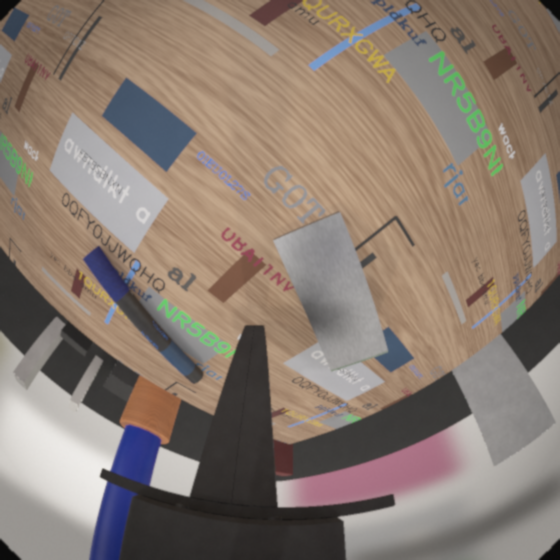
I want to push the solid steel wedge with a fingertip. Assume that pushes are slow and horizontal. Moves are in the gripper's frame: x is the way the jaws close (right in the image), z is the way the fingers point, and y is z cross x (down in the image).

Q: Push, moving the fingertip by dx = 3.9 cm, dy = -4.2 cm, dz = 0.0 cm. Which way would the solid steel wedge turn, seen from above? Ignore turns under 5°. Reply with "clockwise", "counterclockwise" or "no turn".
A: clockwise

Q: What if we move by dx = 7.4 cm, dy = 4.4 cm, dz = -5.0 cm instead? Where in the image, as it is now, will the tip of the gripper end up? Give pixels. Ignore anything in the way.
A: [362, 419]
